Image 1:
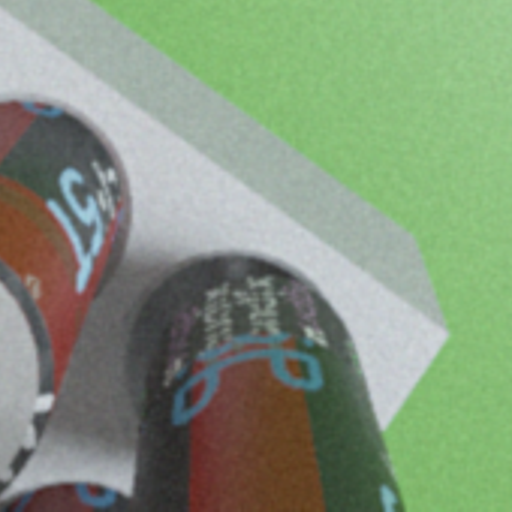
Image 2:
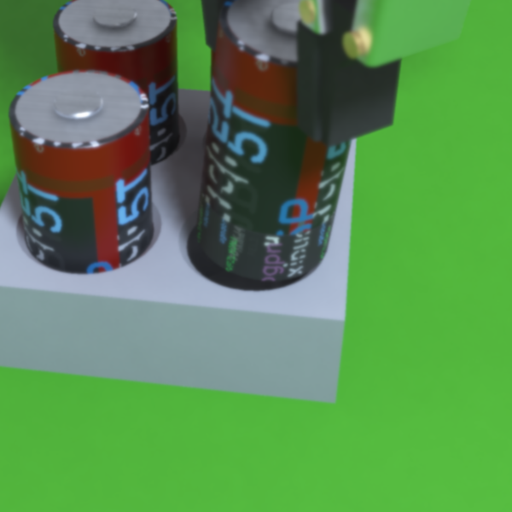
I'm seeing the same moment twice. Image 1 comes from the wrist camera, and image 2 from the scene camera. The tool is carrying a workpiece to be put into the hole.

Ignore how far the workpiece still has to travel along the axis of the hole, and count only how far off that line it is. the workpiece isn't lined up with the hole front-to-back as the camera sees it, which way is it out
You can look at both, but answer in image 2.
forward, toward the camera
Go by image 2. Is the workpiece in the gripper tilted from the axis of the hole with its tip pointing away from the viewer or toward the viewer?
away
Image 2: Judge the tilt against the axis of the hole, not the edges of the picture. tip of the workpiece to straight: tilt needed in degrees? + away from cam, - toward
-2.0°
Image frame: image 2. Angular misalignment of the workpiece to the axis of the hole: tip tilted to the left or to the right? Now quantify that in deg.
left, 5.1°
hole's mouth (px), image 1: (230, 370)
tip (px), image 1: (254, 389)
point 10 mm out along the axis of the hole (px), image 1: (226, 420)
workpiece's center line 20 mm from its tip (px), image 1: (263, 495)
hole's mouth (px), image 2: (252, 240)
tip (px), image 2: (262, 234)
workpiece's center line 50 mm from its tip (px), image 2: (290, 66)
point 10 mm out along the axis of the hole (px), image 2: (253, 209)
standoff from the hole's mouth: 4.7 mm
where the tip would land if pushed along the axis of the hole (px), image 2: (261, 248)
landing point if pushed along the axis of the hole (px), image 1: (254, 367)
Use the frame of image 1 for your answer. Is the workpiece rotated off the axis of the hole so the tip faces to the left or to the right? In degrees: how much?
left, 4.3°
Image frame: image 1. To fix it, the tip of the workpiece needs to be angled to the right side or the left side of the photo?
It needs to be angled to the right side.
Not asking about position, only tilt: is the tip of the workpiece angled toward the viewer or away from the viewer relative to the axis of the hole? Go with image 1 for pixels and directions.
away
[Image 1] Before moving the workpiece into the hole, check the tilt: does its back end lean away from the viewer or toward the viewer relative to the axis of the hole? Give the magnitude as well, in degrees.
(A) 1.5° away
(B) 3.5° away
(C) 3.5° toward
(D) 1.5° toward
C
